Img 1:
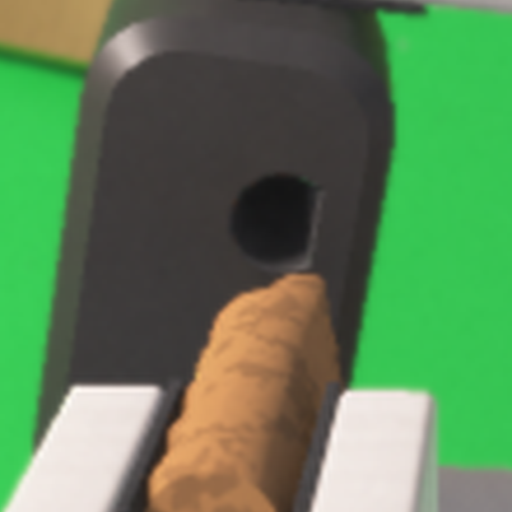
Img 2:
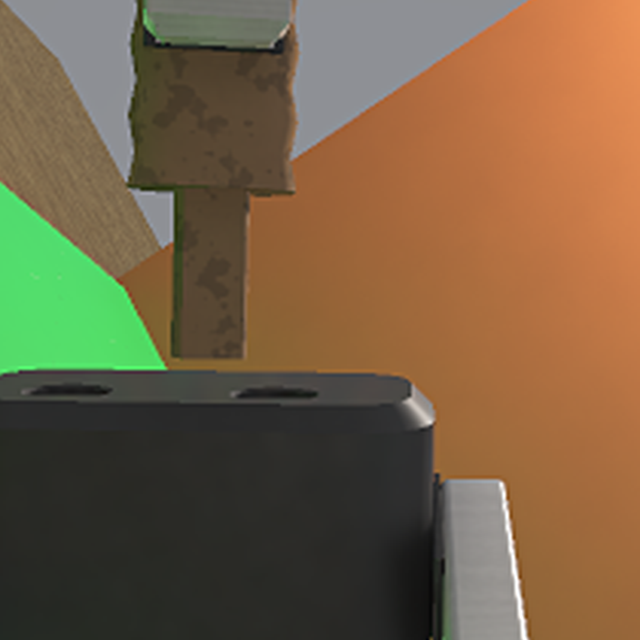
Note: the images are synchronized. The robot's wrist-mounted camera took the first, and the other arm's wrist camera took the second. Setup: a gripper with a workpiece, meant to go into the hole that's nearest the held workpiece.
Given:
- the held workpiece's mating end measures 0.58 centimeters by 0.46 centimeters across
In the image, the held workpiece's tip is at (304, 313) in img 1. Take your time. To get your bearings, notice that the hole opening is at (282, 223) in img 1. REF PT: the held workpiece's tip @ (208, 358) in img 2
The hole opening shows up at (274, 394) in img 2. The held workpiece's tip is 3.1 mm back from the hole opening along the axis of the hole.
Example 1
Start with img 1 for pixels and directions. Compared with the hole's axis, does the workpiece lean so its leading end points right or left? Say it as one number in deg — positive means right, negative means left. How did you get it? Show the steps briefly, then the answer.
Leading end at (304, 313)
20 mm back along its center line: (265, 436)
If it were straight, that would be at (303, 444)
The difference has a component of 38.1 px left
At about 17.27 px/mm, that's 38.1 / 17.27 = 2.2 mm
Its tail end leans asin(2.2 / 20) = 6° that way, so its leading end points right
Answer: 6
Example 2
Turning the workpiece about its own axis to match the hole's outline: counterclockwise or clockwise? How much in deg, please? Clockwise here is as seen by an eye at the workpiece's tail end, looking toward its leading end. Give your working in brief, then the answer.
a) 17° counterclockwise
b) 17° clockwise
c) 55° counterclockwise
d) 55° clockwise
Across its leading end, its midline runs from (270, 316) to (338, 310)
Matched to the hole, that would run from (270, 307) to (338, 319)
So it's rolled about 17° counterclockwise
Answer: b
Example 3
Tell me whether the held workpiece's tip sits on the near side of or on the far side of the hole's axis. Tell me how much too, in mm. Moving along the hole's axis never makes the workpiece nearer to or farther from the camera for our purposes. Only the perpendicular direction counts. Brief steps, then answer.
Img 1: leading end at (304, 313), hole at (282, 223)
Img 2: leading end at (208, 358), hole at (274, 394)
Let g be the gap along the axis, d the offset away from img 1's camera, and s the offset to the right in img 1
s ≈ 1.6 mm
In img 1 it looks 6.0 mm out along the axis: 0.34 g + 0.94 d - 0.01 s = 6.0
In img 2 it looks 2.8 mm out along the axis: 0.99 g - 0.01 d - 0.16 s = 2.8
Solving: g = 3.1 mm, d = 5.3 mm
Answer: Far side, 5.3 mm
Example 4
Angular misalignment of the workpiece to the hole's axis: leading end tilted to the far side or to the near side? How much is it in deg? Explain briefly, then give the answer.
Leading end at (304, 313)
20 mm back along its center line: (265, 436)
If it were straight, that would be at (303, 444)
The difference has a component of 6.8 px to the near side
At about 15.62 px/mm, that's 6.8 / 15.62 = 0.4 mm
Its tail end leans asin(0.4 / 20) = 1° that way, so its leading end points to the far side
Answer: Far side, 1°
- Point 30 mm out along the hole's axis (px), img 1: (275, 411)
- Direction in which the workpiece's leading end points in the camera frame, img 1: [0.01, -0.28, 0.96]
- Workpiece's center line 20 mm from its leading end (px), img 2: (214, 103)
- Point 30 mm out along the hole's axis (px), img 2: (276, 13)
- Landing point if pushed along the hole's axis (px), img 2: (208, 397)
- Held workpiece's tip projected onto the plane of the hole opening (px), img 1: (304, 296)
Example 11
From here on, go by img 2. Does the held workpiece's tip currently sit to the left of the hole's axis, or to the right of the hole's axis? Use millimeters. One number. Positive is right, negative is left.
-5.2
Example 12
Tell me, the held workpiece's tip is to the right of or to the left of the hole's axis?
Left
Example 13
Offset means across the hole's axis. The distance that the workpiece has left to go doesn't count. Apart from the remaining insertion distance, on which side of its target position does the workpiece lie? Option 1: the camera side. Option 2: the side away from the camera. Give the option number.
1
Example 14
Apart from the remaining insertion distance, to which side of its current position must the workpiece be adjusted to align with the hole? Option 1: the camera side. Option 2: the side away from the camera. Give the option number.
2
